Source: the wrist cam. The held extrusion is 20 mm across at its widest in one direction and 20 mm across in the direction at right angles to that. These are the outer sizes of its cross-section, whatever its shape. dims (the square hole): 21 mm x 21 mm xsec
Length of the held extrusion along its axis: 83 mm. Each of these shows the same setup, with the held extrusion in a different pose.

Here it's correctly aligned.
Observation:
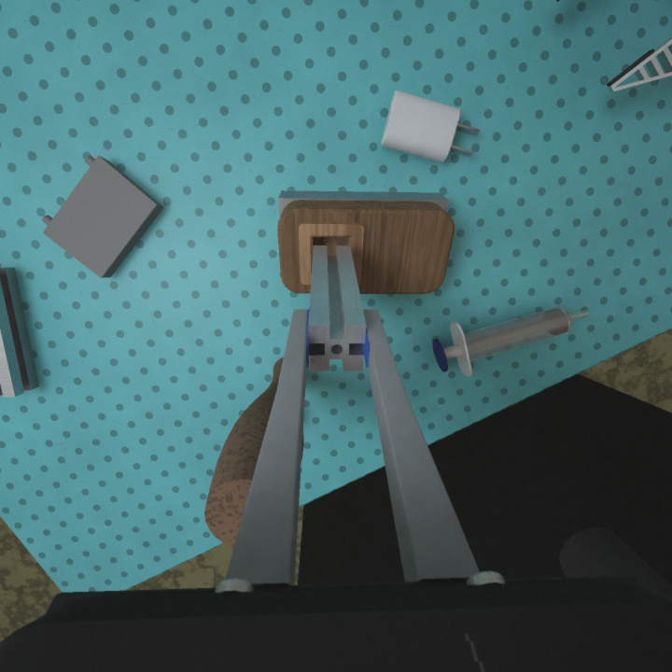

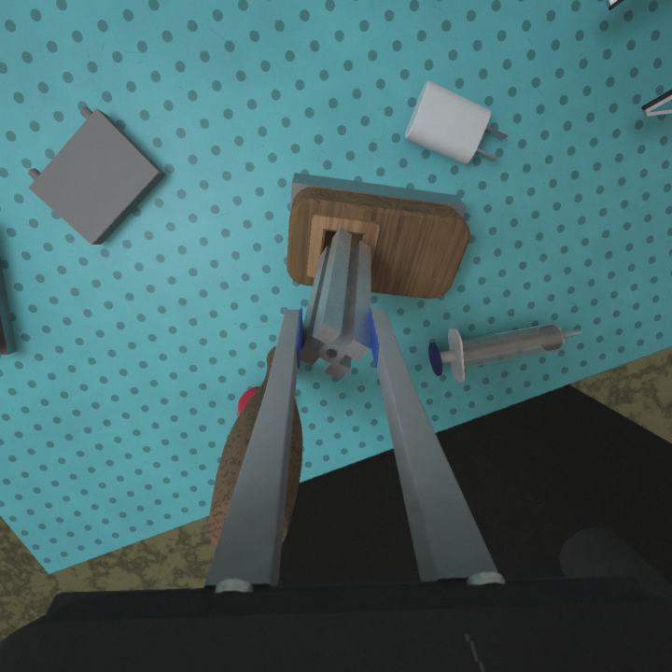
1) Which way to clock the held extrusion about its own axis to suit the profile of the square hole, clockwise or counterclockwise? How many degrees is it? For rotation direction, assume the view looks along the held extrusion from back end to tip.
25° counterclockwise
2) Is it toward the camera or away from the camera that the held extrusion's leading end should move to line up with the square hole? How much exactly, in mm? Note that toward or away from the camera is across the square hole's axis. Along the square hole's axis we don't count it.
2.5 mm away
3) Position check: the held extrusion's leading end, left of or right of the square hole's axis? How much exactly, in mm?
2.0 mm right
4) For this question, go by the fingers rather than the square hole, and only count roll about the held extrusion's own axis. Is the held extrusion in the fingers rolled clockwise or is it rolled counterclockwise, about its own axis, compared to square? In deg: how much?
32° clockwise
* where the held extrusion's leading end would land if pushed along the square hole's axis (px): [344, 247]
